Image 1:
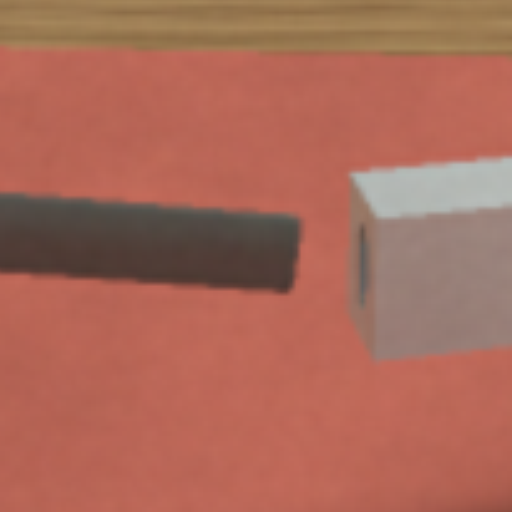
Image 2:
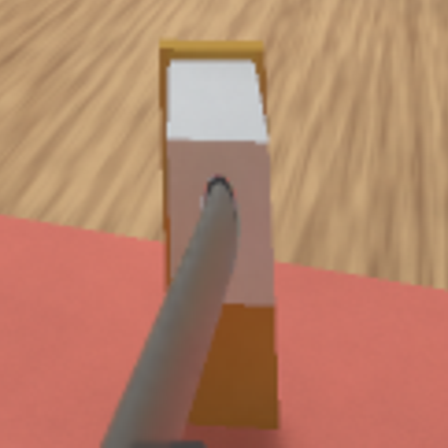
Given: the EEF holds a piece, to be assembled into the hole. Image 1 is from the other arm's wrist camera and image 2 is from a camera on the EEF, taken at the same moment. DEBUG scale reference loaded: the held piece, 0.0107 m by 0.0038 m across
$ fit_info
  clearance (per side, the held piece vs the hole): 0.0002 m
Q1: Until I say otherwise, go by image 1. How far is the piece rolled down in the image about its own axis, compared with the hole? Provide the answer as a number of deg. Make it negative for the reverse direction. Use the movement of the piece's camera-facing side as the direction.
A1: -1
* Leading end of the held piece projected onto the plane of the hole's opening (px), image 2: x=219, y=199
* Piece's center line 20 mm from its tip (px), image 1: x=135, y=242

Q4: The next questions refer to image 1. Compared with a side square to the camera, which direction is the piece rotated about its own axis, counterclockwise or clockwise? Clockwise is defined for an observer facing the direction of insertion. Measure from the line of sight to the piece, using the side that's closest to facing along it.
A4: Clockwise
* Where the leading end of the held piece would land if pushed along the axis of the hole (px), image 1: x=362, y=248
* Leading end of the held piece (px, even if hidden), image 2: x=221, y=230
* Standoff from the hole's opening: 8 mm
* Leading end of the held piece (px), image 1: x=297, y=254
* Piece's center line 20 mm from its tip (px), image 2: x=198, y=293
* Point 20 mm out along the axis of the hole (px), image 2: x=226, y=305
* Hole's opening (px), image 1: x=361, y=267
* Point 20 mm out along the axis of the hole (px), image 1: x=204, y=283

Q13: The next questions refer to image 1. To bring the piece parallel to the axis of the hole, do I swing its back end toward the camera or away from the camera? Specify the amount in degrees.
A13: 4° toward

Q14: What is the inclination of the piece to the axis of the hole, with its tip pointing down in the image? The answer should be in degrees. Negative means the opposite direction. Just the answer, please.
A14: 10

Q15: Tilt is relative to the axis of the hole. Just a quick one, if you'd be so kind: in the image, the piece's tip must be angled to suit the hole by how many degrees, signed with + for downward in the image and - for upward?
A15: -10°

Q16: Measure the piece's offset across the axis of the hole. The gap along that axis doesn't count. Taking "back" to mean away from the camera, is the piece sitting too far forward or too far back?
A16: too far forward

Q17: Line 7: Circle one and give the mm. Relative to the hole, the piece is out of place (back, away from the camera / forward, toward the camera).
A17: Forward, toward the camera, 1 mm
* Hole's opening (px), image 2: x=220, y=221

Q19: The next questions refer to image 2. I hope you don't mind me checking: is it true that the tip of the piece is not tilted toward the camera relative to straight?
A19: Yes

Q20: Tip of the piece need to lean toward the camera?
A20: Yes
